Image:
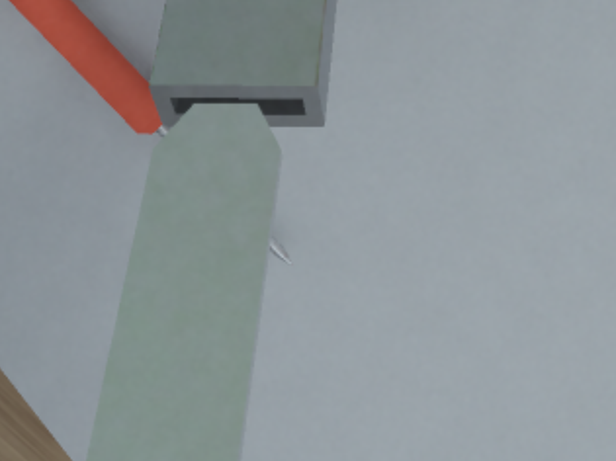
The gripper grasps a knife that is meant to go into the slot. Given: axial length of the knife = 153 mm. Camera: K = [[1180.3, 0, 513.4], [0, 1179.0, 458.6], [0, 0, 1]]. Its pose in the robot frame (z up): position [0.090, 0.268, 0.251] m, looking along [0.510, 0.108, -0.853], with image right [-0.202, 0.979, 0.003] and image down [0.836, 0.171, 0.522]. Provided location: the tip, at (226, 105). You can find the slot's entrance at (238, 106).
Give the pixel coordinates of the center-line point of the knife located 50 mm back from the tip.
(165, 450)

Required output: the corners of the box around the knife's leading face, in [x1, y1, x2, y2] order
[194, 103, 258, 107]

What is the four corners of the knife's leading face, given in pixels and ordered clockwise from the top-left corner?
(194, 103), (257, 103), (258, 107), (195, 107)

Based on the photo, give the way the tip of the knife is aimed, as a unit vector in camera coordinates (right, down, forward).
[0.00, -0.86, 0.51]

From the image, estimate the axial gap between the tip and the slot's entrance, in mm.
4.7 mm

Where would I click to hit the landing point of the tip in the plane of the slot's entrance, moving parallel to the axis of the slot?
(230, 77)

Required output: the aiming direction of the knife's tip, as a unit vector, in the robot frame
[-0.46, -0.09, -0.88]

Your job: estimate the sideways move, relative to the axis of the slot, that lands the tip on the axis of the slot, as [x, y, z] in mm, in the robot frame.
[4.3, 0.8, -2.7]

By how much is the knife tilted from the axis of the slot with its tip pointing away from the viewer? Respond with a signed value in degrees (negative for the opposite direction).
3

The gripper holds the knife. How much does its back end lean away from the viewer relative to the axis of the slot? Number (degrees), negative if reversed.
-3

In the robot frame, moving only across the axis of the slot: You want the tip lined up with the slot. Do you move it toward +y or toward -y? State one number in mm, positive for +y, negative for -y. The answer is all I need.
0.8

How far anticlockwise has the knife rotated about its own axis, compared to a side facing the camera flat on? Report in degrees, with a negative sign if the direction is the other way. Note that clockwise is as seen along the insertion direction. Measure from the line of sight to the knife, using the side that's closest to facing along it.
19

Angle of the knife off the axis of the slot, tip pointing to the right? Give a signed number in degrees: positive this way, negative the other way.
1

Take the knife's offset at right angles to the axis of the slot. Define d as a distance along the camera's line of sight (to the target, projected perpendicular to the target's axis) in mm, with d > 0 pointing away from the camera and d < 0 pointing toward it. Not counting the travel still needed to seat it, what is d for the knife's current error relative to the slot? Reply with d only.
-4.9

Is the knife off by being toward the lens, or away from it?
Toward the lens, 4.9 mm.
